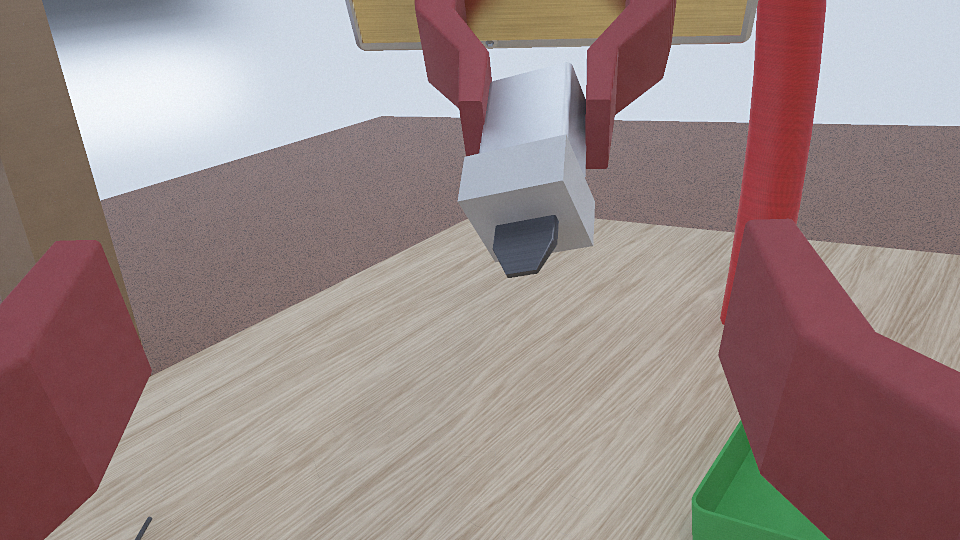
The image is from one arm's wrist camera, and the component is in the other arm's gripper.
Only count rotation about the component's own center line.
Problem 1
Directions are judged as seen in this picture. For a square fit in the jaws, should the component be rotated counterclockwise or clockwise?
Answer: Clockwise
